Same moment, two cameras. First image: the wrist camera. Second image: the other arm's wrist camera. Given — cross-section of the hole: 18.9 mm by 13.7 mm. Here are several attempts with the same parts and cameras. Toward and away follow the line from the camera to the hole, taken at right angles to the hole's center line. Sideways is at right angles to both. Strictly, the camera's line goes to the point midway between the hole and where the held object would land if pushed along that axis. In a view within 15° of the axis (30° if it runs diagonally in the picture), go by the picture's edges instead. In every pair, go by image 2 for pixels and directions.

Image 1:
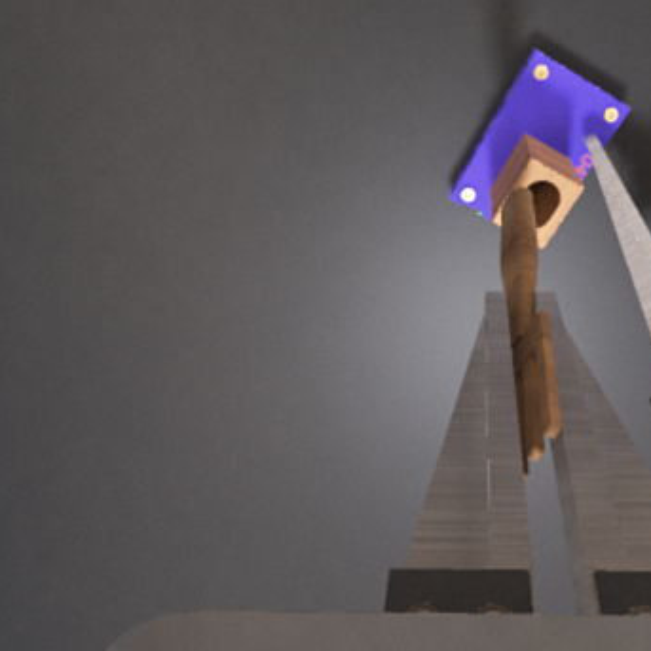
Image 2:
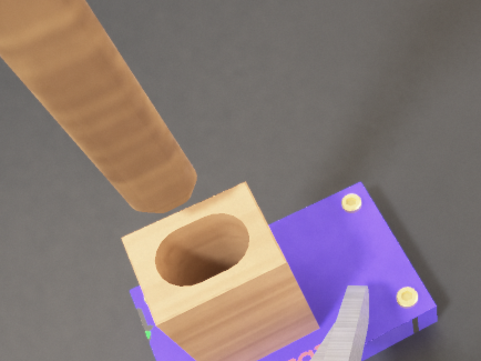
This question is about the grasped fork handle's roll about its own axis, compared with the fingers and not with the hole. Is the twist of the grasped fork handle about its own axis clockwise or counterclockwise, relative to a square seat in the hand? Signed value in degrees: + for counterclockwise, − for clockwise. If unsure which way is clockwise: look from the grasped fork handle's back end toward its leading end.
-26
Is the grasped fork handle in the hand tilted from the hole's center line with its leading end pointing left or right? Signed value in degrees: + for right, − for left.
1
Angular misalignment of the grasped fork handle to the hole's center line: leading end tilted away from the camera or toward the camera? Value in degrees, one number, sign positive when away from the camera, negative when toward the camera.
-3
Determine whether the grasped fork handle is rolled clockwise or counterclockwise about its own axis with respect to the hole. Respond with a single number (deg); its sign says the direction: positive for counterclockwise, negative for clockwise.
3
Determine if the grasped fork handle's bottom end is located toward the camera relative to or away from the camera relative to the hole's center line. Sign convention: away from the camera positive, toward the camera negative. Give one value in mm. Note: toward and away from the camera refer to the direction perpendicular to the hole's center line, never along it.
8.7
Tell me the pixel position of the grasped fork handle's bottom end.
[171, 198]
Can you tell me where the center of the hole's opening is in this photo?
[202, 248]
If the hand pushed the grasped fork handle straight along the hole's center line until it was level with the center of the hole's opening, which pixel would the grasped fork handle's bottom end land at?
[184, 217]
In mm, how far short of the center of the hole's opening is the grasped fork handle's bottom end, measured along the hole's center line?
7.1 mm

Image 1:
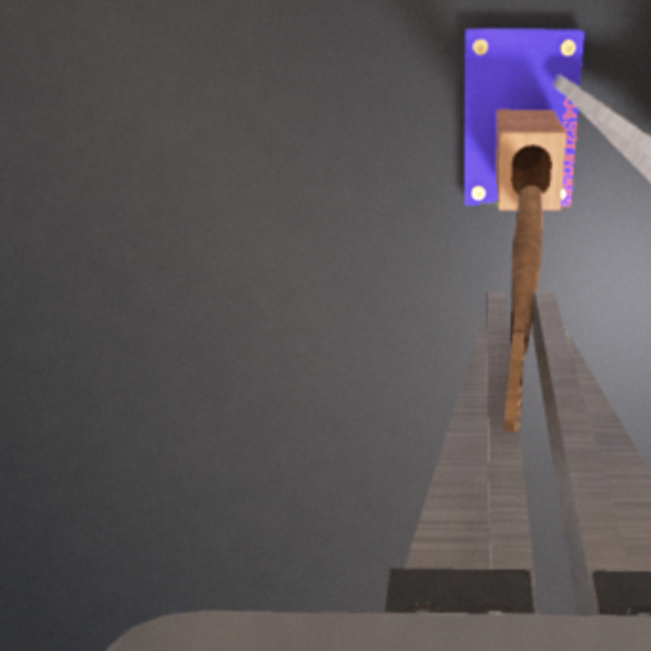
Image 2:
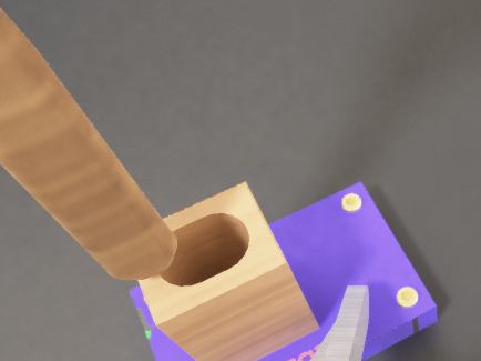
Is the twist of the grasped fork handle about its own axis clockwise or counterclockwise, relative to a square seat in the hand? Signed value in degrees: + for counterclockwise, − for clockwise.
0
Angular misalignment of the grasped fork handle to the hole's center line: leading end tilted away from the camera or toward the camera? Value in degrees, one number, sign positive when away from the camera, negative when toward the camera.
-6
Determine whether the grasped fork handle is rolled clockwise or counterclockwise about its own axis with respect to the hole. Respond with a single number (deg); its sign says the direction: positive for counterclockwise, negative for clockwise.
0
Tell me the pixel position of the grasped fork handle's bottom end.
[151, 265]
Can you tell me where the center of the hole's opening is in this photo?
[202, 248]
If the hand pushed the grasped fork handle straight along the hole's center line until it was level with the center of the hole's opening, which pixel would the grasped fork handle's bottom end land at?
[157, 270]
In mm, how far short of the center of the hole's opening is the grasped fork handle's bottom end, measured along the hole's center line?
2.5 mm

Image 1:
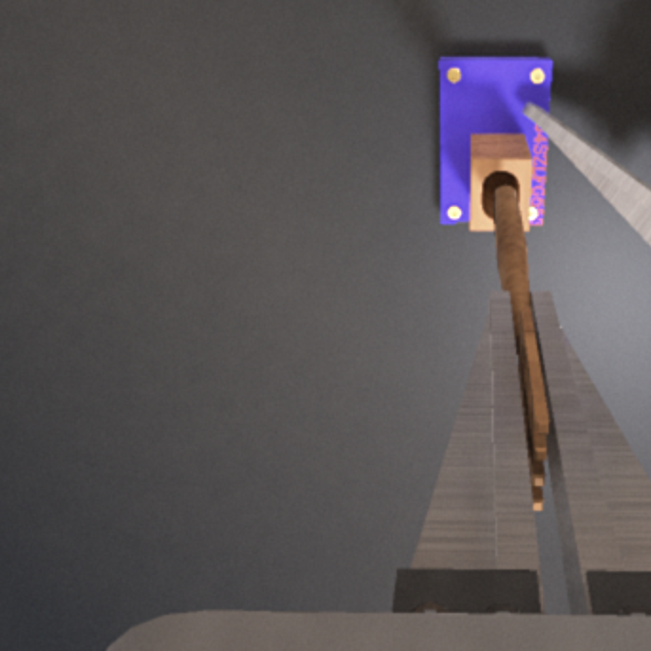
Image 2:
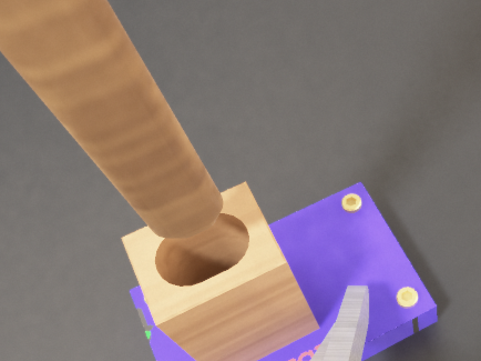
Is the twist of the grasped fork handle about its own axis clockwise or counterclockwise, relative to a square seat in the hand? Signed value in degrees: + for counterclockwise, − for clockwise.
0
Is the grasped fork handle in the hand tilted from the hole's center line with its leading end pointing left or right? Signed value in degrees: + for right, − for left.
0
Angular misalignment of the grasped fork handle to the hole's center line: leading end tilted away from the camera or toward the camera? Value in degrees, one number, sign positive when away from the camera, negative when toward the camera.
0
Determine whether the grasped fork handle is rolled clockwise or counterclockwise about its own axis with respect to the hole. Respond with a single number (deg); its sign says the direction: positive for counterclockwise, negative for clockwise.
0
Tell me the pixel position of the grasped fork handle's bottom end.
[194, 222]
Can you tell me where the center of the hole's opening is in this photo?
[202, 248]
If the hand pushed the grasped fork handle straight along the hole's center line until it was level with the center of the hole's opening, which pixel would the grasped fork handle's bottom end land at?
[212, 248]
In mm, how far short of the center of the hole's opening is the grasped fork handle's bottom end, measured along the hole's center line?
10.3 mm

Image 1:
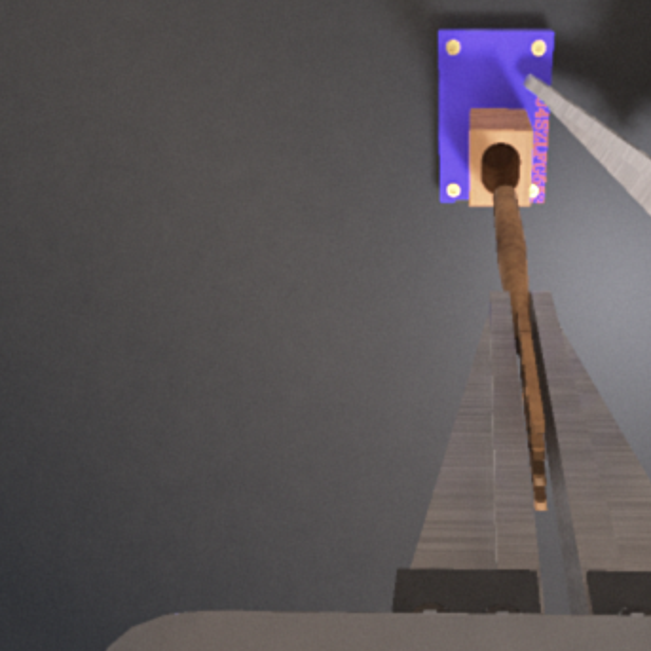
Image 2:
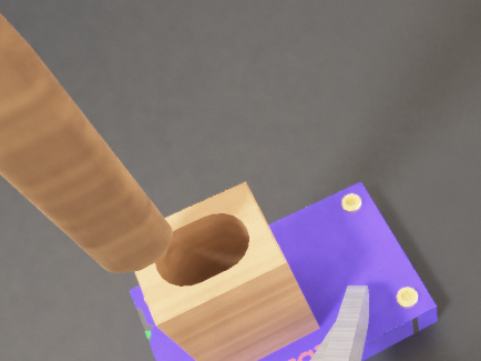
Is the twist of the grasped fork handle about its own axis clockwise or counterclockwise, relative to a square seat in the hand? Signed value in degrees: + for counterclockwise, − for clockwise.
5
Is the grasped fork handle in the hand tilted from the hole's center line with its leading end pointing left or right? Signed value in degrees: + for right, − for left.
0
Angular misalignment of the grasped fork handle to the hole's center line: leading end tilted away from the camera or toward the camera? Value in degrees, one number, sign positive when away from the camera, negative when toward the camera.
0
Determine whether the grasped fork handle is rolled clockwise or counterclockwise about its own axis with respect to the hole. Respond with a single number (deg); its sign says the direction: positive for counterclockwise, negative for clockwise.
5
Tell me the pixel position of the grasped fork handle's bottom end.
[145, 255]
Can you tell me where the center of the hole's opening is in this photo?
[202, 248]
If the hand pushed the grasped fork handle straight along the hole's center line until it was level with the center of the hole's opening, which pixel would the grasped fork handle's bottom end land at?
[163, 273]
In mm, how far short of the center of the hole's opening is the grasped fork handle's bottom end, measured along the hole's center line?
8.1 mm
